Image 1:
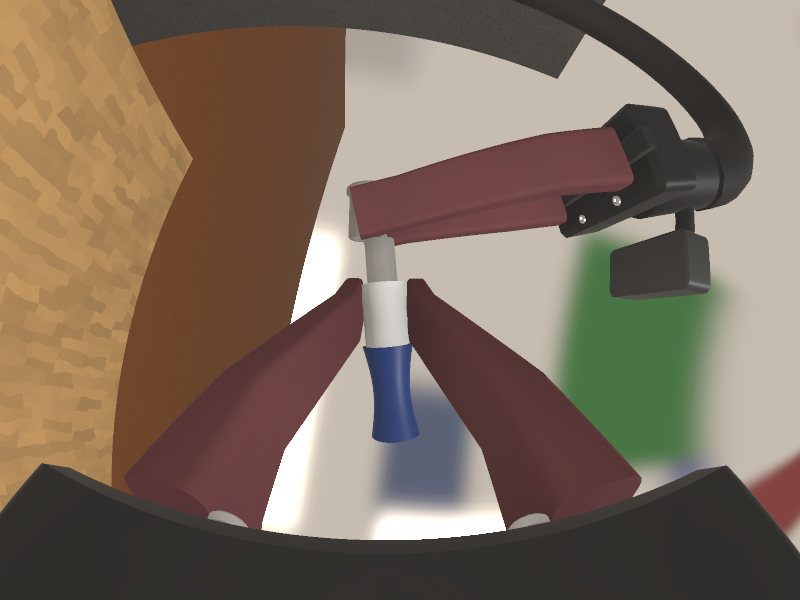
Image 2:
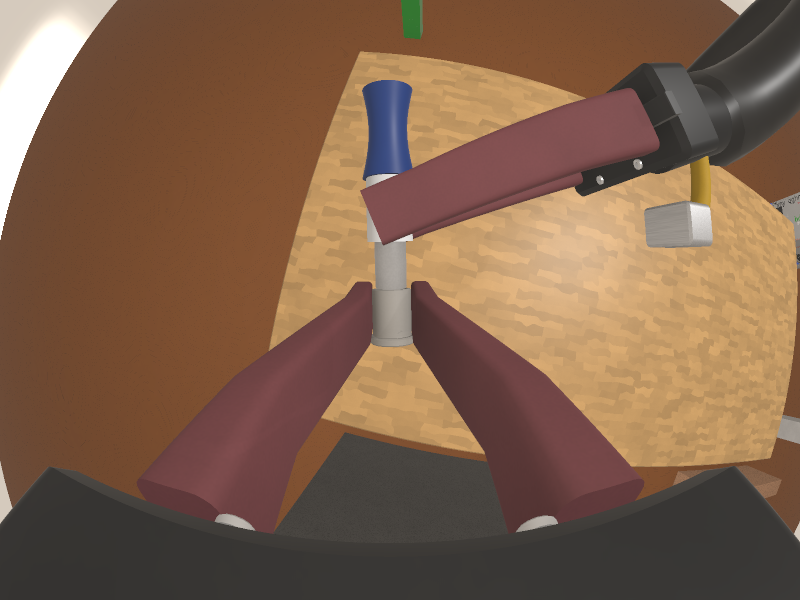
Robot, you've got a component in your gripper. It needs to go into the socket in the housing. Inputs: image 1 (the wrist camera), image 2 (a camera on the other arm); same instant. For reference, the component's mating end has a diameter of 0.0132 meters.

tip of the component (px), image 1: (379, 239)
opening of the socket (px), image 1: (367, 238)
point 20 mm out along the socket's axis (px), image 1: (367, 283)
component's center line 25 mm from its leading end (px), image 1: (383, 296)
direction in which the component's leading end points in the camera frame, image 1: [-0.08, -1.00, 0.03]
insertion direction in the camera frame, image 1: [0.00, -1.00, 0.04]
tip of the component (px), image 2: (391, 287)
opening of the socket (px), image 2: (391, 288)
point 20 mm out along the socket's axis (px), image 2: (390, 243)
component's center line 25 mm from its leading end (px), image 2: (389, 228)
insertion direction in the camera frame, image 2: [0.02, 1.00, 0.09]
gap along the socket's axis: 0.7 mm
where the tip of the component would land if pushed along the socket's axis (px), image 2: (391, 289)
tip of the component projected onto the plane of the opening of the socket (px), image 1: (379, 238)
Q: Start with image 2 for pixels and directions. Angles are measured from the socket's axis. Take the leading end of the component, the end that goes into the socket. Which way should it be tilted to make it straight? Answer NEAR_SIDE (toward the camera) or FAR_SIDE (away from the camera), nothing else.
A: NEAR_SIDE
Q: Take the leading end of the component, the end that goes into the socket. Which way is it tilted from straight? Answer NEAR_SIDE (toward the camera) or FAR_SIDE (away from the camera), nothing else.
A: FAR_SIDE
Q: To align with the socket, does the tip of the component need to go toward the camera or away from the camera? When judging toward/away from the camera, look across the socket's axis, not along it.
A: away
